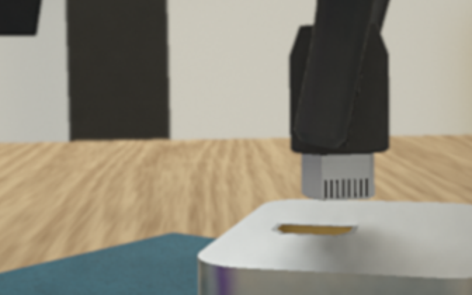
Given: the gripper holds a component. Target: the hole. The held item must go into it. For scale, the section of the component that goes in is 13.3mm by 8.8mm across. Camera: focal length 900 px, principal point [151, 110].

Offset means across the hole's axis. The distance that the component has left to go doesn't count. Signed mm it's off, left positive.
-5.2 mm

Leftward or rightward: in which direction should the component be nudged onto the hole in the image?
Leftward

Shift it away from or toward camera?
Toward

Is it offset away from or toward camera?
Away
